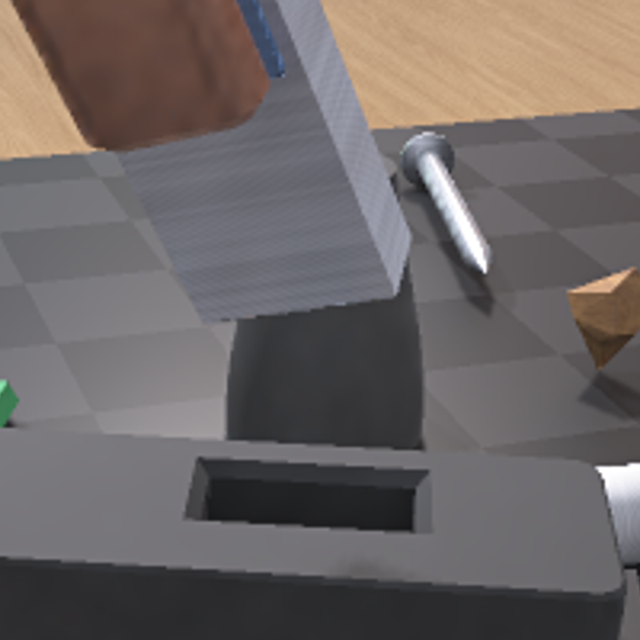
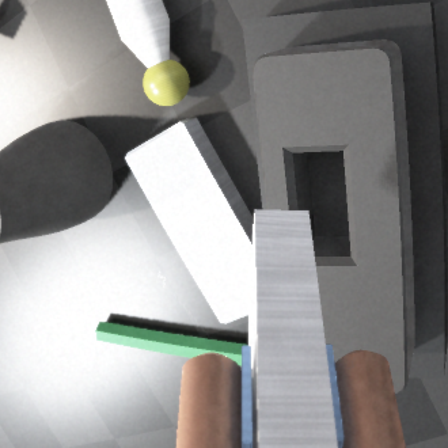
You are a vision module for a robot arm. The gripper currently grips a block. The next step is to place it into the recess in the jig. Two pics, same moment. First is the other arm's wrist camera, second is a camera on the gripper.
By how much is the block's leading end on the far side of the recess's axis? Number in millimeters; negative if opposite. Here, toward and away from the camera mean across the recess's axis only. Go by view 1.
3.0
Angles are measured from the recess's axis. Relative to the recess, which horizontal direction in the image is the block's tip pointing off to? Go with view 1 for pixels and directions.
Right
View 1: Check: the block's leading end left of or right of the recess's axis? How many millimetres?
Left, 1.1 mm
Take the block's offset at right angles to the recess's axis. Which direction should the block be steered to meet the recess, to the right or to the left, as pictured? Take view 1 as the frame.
It should be steered to the right.
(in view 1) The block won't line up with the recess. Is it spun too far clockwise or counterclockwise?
It's spun 12° too far clockwise.
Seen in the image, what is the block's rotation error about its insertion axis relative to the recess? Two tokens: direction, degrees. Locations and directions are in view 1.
clockwise 12
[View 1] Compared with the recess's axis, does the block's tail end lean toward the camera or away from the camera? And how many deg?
Toward, 16°
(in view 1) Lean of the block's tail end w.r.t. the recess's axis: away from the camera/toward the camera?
Toward
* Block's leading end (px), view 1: (309, 287)
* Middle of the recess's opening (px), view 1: (310, 494)
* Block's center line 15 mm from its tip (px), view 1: (257, 173)
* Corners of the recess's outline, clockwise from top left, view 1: (209, 464), (416, 476), (417, 525), (199, 512)
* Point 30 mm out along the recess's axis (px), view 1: (322, 234)
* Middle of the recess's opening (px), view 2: (320, 207)
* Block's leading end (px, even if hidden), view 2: (276, 254)
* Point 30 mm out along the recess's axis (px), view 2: (281, 263)
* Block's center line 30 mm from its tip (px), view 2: (285, 391)
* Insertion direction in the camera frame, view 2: [0.31, -0.18, 0.94]
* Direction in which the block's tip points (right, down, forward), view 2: [-0.02, -0.50, 0.87]
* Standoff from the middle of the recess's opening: 23.0 mm
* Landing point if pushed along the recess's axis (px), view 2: (307, 213)
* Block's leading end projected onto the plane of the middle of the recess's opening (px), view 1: (301, 480)
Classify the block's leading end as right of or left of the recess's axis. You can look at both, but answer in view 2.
Left
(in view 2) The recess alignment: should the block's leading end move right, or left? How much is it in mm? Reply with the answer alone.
Right, 2.8 mm
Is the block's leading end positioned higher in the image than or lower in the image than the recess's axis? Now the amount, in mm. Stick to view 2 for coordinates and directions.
Lower, 1.5 mm
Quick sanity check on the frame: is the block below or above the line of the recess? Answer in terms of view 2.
Below
